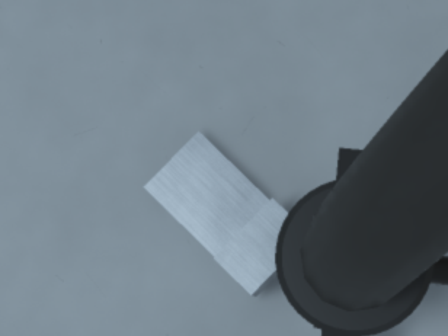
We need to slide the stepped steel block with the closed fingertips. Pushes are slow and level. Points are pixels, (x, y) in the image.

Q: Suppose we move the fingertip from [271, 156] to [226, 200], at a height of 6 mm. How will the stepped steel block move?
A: It slides, and turns counterclockwise by about 30° (seen from above).
